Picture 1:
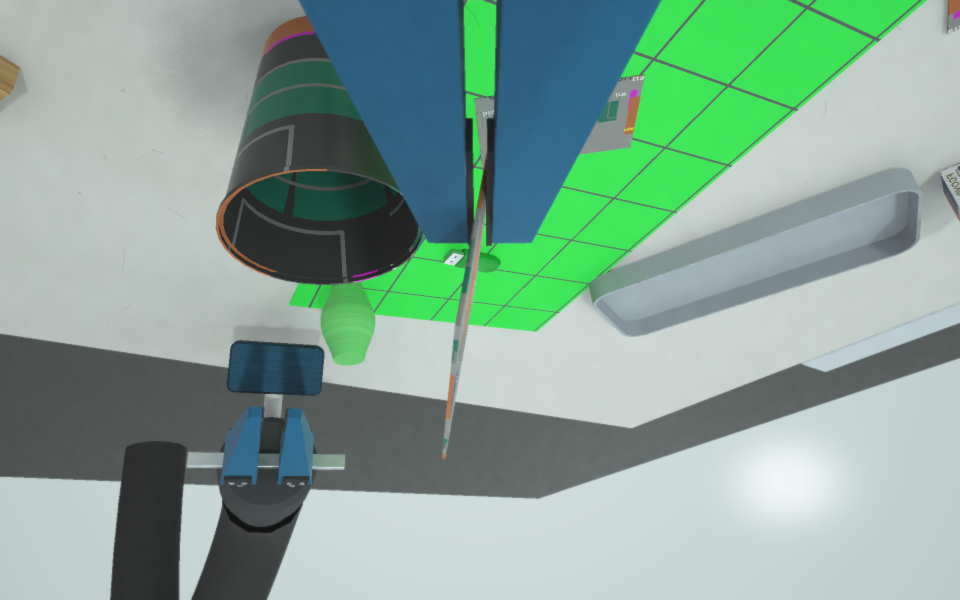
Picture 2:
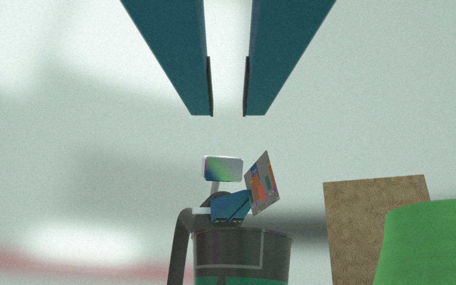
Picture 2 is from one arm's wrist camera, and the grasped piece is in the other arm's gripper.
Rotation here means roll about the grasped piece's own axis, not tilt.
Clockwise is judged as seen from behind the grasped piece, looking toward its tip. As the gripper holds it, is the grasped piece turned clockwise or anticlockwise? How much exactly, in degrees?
clockwise, 8.5 deg
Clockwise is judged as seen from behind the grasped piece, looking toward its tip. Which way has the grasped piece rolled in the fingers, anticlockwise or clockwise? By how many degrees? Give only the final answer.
clockwise, 8.5 deg
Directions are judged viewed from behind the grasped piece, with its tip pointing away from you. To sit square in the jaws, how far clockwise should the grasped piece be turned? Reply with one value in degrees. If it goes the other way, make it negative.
-8.5
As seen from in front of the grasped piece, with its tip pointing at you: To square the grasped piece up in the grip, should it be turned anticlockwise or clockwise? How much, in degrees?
clockwise, 8.5 deg
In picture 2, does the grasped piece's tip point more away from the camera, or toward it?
toward
